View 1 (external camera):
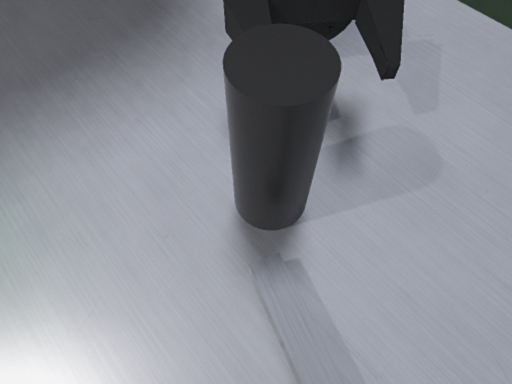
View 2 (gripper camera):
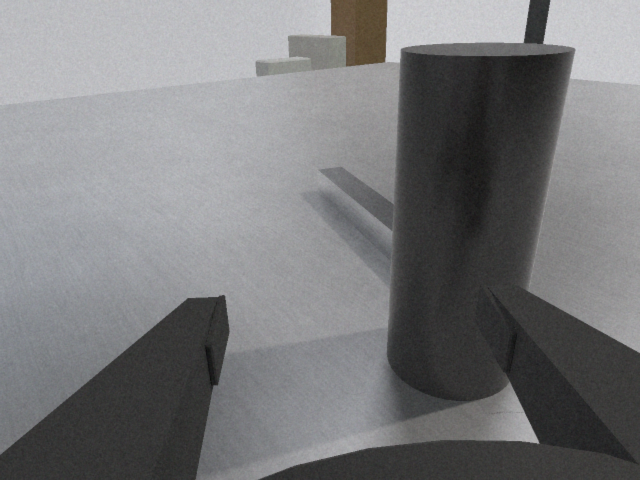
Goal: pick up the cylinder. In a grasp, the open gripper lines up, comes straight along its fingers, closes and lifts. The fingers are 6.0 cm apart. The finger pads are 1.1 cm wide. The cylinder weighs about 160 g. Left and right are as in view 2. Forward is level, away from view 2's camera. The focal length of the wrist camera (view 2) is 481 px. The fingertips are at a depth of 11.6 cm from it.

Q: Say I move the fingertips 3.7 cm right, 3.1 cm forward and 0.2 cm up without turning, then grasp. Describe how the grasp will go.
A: It slips out as the fingers close.

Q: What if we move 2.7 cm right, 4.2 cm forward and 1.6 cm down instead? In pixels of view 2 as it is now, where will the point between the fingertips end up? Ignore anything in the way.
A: (424, 275)

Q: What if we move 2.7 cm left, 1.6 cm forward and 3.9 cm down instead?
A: (261, 386)

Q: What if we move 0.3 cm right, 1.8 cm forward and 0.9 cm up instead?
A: (359, 240)

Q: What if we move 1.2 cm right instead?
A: (404, 307)
